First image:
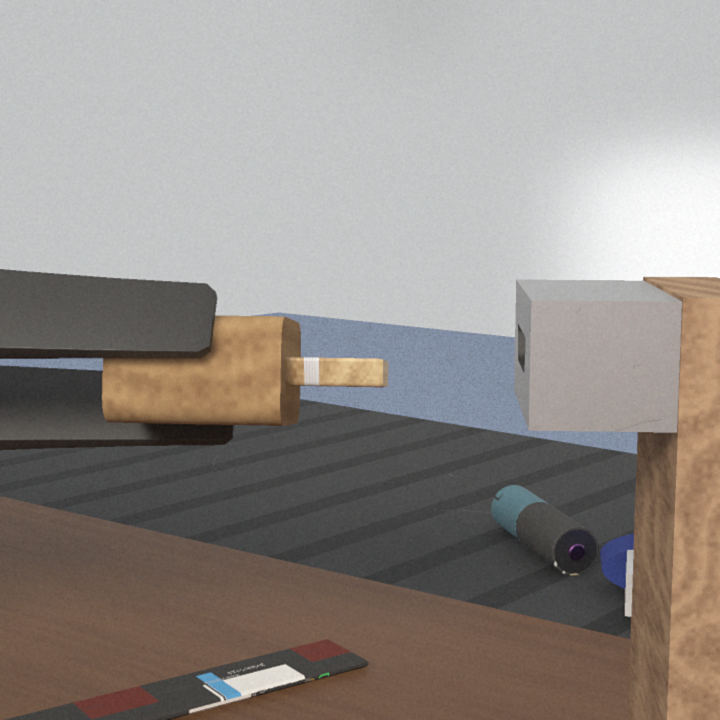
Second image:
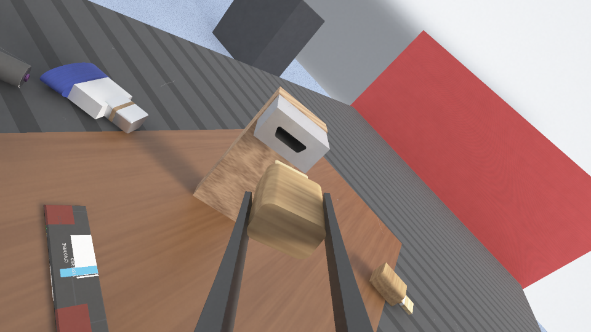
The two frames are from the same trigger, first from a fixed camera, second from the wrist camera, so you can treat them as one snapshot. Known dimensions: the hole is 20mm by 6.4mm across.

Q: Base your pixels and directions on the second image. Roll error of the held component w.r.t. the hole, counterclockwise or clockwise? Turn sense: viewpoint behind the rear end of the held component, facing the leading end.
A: Counterclockwise

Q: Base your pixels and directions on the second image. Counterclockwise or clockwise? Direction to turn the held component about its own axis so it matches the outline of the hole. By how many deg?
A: Clockwise, 10.0 degrees

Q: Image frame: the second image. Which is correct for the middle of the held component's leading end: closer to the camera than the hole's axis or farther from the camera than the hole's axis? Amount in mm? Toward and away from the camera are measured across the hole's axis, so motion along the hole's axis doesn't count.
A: Farther, 5.6 mm

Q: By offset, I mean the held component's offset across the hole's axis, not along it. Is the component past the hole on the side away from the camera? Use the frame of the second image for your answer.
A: Yes

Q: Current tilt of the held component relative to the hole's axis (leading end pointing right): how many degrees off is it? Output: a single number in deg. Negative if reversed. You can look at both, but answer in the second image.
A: +0.8

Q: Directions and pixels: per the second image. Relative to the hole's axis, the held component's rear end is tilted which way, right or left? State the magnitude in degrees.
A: Left, 0.8 degrees

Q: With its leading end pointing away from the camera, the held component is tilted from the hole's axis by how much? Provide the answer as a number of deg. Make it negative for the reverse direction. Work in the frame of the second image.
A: +0.9

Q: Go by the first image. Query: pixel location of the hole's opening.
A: (521, 348)

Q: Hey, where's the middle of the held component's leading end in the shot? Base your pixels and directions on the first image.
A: (385, 373)

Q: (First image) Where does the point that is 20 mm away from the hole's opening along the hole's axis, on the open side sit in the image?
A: (405, 347)

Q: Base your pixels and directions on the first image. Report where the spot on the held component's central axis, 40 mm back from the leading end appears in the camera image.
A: (155, 369)

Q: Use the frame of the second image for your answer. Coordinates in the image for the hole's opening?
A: (289, 140)

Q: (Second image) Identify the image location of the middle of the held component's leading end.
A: (289, 171)

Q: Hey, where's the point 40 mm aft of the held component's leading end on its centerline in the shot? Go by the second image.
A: (286, 223)

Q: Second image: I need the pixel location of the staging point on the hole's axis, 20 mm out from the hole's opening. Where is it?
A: (289, 158)

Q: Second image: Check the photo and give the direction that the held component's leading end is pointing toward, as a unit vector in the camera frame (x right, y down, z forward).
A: [0.01, -0.48, 0.88]

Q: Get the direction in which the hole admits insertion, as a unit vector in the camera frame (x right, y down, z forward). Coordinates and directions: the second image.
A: [0.00, -0.49, 0.87]

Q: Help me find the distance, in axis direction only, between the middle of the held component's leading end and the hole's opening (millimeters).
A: 23.2 mm

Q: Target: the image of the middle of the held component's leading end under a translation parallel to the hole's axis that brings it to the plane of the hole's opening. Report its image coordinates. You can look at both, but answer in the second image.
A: (290, 149)

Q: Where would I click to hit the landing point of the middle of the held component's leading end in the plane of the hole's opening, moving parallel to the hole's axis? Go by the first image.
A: (522, 375)
